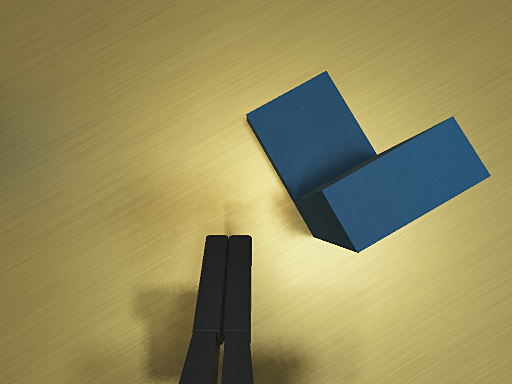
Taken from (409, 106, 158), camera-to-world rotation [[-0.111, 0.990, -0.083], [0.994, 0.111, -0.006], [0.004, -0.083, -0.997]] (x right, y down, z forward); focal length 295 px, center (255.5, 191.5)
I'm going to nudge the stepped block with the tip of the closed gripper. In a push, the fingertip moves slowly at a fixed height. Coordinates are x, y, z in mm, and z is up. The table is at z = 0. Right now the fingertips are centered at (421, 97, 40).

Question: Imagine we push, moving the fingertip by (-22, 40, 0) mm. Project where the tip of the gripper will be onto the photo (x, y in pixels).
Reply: (334, 200)

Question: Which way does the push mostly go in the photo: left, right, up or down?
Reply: right

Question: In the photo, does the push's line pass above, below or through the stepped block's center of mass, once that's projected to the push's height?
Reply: Below it

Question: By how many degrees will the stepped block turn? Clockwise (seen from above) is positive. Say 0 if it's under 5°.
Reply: -13
